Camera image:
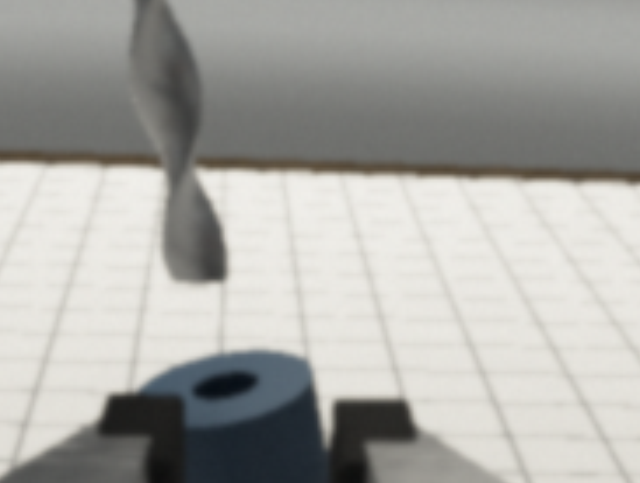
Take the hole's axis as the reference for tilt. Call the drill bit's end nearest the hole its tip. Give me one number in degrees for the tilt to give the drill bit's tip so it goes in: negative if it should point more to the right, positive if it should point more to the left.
-2°
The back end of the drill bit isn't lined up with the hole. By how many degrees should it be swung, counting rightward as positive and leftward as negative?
-2°
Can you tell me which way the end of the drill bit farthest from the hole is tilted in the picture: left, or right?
Right
